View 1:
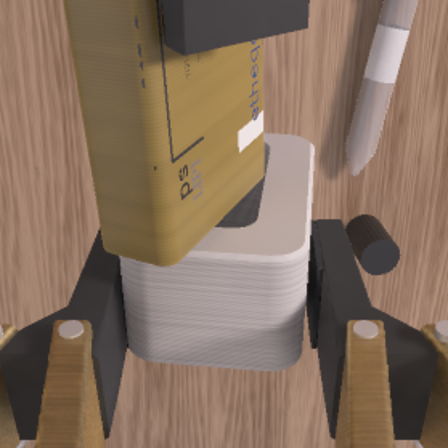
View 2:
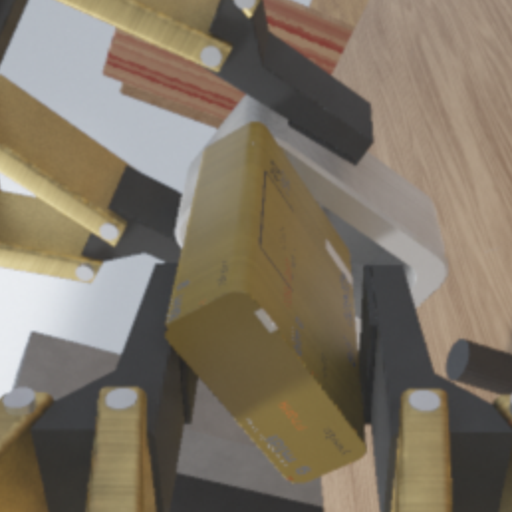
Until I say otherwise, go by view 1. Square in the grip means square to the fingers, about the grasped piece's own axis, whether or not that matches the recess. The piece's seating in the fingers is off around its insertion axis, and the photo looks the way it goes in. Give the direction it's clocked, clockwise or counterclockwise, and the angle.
counterclockwise, 31.6°
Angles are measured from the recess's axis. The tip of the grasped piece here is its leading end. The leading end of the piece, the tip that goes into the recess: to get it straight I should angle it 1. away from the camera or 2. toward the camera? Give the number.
2
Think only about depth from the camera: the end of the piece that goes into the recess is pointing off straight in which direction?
Away from the camera
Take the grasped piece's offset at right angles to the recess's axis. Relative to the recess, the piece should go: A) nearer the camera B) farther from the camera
B
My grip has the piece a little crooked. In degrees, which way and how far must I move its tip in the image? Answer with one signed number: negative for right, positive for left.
2.5°
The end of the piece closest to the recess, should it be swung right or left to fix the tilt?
It should be swung left.
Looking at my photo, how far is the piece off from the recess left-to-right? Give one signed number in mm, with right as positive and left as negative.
-7 mm
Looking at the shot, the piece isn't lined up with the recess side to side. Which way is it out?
Left
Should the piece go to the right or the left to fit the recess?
It should go to the right.
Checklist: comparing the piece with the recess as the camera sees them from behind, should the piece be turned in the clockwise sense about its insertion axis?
No
